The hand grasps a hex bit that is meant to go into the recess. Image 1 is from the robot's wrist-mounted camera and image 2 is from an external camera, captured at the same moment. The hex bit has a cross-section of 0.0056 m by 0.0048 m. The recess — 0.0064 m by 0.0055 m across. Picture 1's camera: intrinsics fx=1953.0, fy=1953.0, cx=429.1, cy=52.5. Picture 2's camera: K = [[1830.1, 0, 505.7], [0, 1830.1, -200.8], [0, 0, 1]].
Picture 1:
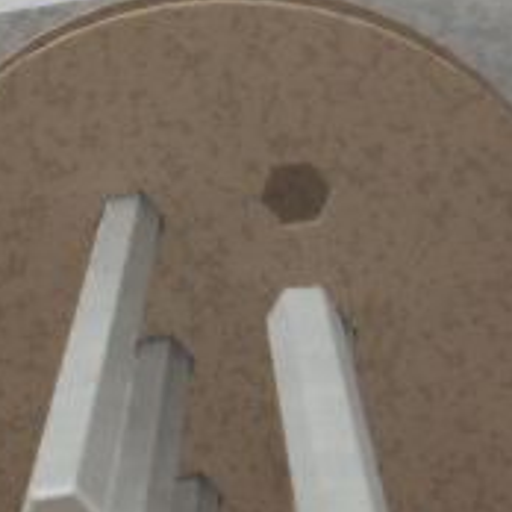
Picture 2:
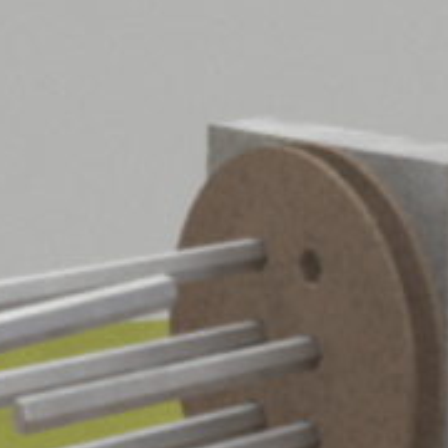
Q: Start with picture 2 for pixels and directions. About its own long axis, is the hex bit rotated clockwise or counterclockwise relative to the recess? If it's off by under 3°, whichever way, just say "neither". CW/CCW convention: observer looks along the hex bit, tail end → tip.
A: Clockwise
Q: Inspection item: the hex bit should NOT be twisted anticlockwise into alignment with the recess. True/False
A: False
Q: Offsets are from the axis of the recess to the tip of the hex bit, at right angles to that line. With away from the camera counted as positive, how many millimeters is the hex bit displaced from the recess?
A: -0.7 mm
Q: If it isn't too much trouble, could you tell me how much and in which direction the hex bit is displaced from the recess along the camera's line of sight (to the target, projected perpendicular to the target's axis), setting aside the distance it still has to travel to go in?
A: 0.7 mm toward the camera
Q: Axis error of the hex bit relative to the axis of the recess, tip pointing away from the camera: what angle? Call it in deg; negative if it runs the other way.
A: +4
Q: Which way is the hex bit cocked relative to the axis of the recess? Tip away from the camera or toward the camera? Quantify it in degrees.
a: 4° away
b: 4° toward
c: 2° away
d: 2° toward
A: a
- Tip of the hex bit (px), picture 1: (302, 315)
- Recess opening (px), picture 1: (296, 195)
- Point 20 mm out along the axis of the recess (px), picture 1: (296, 280)
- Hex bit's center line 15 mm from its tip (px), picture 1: (321, 406)
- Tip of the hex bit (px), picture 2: (168, 291)
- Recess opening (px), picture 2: (309, 267)
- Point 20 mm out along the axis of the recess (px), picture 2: (209, 285)
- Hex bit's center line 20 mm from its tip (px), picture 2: (60, 318)
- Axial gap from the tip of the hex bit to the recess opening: 28.1 mm
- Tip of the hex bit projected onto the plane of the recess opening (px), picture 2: (311, 264)
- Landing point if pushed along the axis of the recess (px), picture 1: (302, 189)
